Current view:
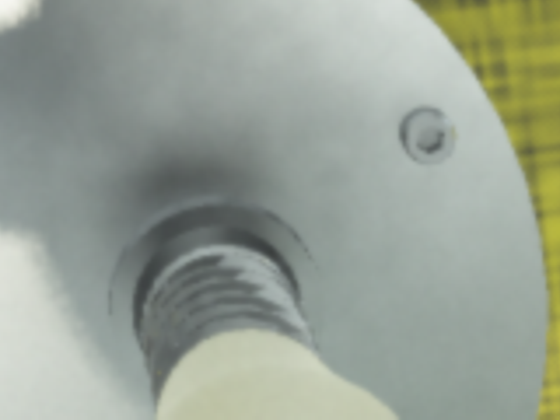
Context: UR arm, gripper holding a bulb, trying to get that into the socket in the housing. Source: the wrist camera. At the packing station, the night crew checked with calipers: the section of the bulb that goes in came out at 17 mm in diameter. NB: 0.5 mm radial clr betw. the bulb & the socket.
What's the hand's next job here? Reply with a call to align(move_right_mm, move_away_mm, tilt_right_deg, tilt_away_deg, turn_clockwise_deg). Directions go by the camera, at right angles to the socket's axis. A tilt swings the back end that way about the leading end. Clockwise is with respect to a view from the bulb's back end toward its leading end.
align(-0.1, 0.4, 0, 0, 0)
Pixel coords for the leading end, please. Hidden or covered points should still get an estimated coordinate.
[221, 320]
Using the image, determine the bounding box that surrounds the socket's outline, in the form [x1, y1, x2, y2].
[132, 226, 302, 395]
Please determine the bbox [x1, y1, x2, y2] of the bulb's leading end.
[146, 246, 295, 394]
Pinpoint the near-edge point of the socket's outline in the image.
[195, 229]
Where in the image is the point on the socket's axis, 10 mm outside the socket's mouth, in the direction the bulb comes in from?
[232, 366]
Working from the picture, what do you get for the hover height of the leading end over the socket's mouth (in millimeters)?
3 mm
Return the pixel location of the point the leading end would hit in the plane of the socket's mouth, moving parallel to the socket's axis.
[217, 307]
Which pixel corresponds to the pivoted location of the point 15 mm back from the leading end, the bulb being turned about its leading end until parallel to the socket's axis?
[245, 410]
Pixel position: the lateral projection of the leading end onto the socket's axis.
[221, 324]
